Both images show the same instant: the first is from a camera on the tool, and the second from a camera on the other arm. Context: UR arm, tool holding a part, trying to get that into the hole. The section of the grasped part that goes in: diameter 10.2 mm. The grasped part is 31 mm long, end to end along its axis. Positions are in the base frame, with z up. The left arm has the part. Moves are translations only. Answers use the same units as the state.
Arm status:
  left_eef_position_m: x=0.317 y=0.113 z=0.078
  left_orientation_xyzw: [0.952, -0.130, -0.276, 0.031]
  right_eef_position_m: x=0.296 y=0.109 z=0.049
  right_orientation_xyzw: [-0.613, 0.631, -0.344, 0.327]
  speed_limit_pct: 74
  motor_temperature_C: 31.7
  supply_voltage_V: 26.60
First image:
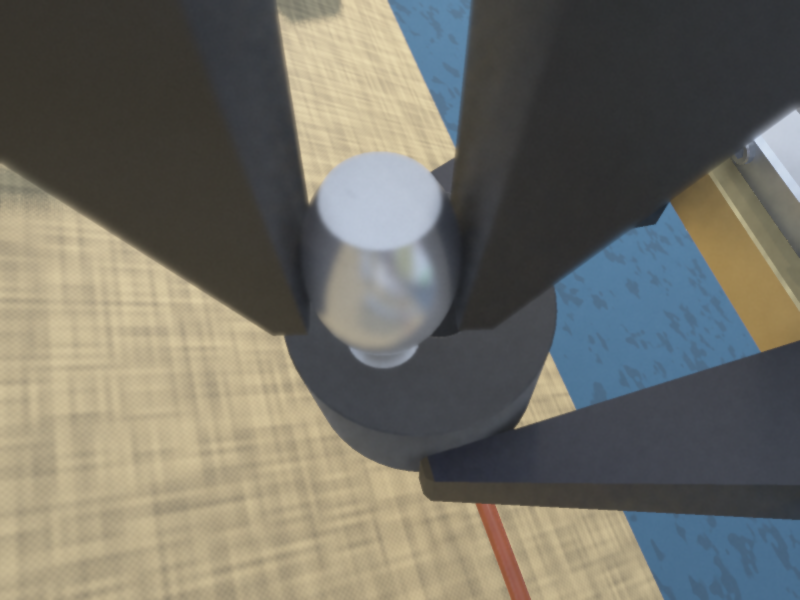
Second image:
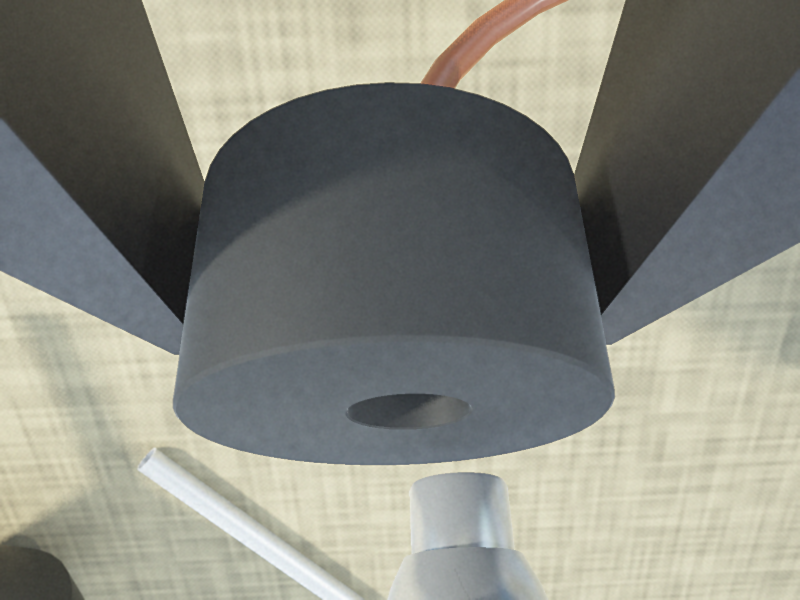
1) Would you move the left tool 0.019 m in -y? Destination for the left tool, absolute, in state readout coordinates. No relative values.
x=0.317 y=0.094 z=0.078
